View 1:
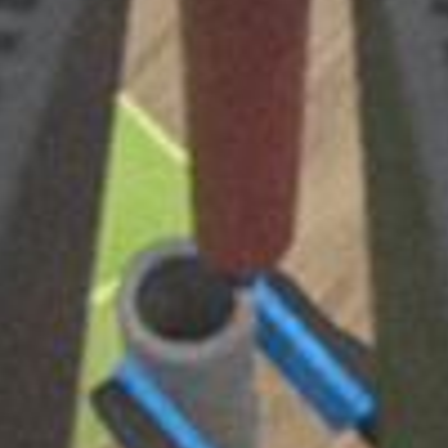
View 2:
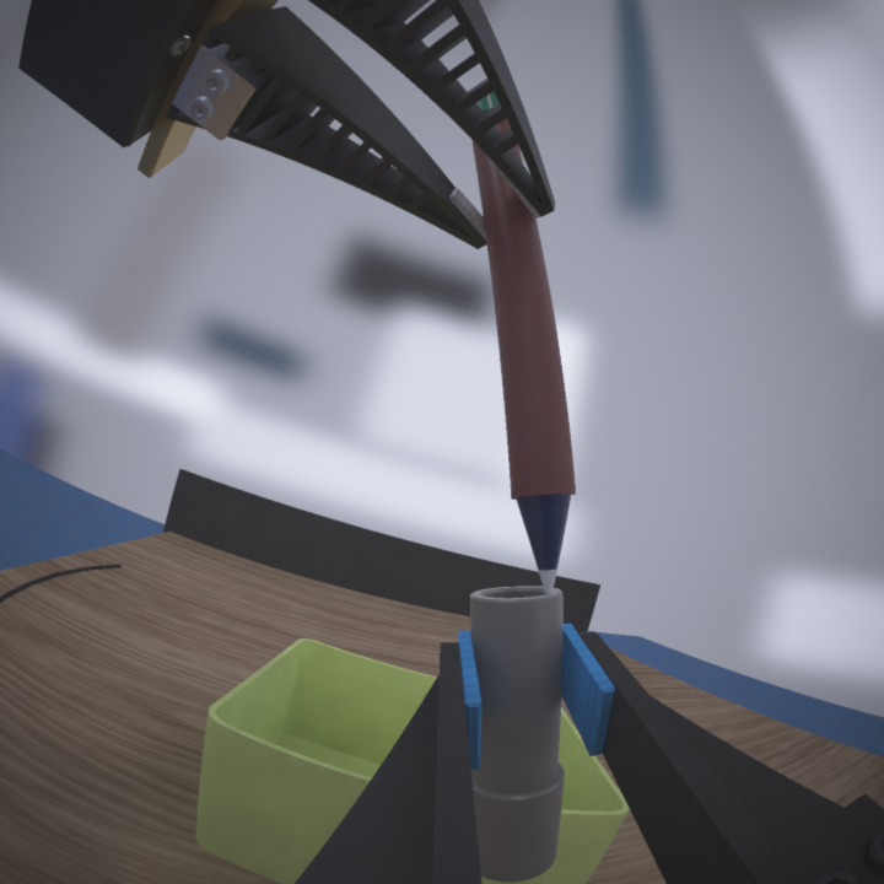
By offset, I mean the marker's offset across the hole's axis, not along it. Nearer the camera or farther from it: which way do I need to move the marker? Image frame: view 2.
Farther from it.
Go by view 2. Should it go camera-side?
No.
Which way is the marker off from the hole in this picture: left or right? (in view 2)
right
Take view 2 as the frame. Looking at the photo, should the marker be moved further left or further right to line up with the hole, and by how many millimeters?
Further left, 6 mm
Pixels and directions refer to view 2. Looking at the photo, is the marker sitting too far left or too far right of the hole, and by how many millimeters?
Too far right, 6 mm
